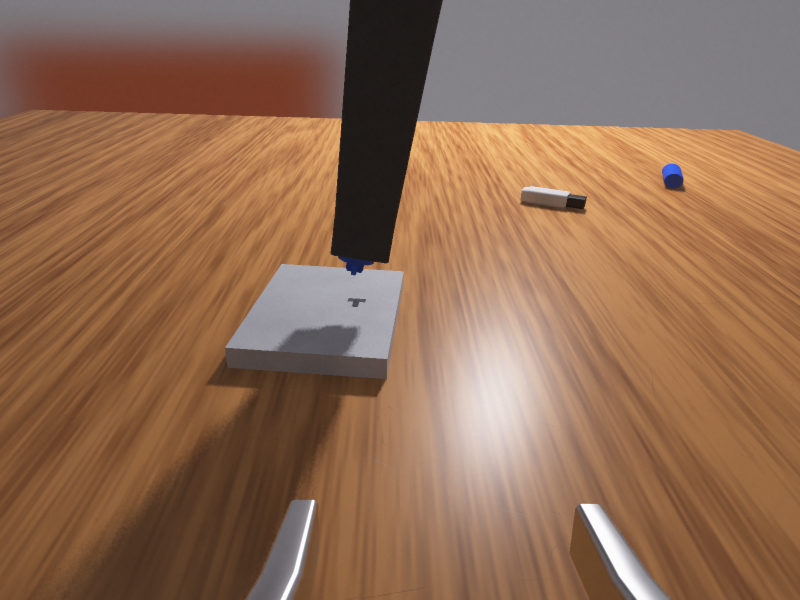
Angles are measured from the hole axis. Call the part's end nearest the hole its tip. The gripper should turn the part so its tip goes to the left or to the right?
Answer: So the tip goes to the right.

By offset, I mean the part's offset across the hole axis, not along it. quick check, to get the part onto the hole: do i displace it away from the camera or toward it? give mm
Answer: away from the camera, 4.0 mm

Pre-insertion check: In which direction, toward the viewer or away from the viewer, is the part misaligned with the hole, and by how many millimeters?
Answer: Toward the viewer, 4.0 mm

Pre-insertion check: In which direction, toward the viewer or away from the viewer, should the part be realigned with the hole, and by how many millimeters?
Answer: Away from the viewer, 4.0 mm

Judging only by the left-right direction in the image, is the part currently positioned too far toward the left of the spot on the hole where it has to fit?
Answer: Yes

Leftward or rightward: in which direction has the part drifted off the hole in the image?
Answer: Leftward

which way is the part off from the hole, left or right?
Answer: left
